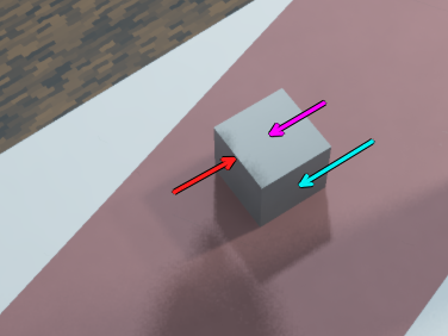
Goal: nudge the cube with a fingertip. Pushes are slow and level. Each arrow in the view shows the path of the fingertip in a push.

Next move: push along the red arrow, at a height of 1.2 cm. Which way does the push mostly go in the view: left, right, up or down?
right

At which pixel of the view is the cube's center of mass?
(271, 158)

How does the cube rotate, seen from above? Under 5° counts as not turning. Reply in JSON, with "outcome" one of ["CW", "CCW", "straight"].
{"outcome": "CW"}
